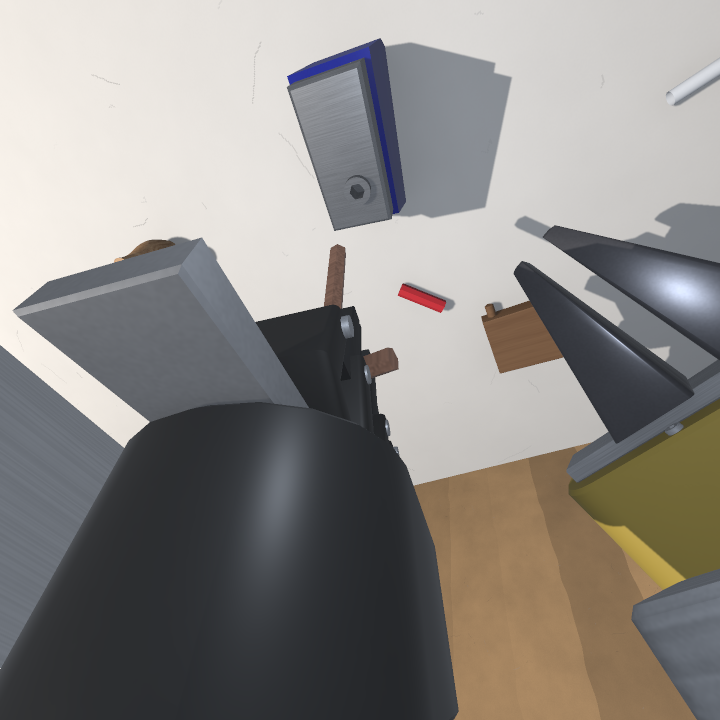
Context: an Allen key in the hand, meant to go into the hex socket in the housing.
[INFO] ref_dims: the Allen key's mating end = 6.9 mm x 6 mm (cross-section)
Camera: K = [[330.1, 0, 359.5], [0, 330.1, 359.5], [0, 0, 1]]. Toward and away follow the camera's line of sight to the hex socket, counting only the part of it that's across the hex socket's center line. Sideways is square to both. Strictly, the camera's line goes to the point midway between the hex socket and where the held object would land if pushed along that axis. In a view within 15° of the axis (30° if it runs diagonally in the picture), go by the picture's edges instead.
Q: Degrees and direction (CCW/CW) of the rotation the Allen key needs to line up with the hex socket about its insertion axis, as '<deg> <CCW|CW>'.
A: 17 CW
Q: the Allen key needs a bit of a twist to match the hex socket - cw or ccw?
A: cw
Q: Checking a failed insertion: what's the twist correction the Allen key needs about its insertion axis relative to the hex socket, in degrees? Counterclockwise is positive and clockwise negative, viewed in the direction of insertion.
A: -17°
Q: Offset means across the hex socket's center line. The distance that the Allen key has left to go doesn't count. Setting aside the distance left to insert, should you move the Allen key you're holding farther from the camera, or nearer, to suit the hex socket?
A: Nearer
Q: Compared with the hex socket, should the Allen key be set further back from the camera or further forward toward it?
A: Further forward
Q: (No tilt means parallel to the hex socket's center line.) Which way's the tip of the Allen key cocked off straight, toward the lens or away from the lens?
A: Toward
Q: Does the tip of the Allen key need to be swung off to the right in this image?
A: Yes.
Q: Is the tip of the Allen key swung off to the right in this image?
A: No.
